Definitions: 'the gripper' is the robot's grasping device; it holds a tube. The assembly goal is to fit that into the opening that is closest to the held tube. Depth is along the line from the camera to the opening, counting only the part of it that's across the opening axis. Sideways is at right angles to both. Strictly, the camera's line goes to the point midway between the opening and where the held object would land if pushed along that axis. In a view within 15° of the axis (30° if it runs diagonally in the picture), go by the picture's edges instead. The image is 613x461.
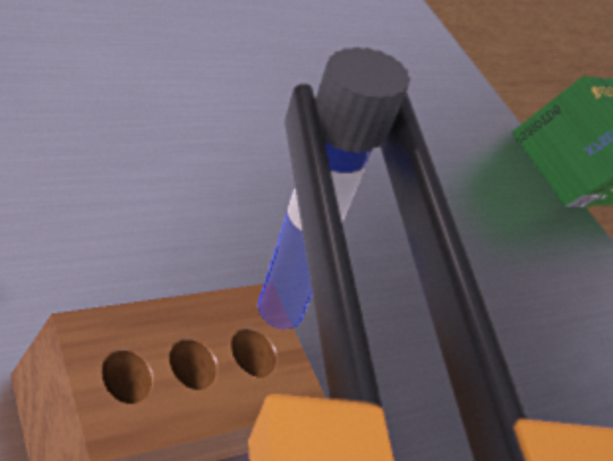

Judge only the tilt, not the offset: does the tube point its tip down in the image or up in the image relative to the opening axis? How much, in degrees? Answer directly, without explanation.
16 degrees down
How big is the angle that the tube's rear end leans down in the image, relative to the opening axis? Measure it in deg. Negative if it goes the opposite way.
-16
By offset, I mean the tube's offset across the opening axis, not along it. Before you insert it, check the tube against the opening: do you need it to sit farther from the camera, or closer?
Closer
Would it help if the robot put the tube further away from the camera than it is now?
No
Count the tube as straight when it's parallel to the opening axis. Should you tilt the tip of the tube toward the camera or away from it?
toward
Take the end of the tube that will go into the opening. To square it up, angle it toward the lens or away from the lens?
Toward the lens
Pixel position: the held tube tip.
x=279, y=311
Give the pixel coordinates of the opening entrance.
x=193, y=363
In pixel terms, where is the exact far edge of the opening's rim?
x=209, y=350
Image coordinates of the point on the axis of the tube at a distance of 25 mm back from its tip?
x=301, y=251
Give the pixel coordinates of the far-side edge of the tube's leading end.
x=291, y=300
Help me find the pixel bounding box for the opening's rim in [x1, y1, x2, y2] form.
[170, 338, 217, 389]
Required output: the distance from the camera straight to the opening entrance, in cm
21.0 cm
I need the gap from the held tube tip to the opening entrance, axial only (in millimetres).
35.4
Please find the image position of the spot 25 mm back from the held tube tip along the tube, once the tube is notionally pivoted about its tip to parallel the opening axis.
x=338, y=265
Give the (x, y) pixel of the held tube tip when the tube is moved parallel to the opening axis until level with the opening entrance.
x=214, y=362
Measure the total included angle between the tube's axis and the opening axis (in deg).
19
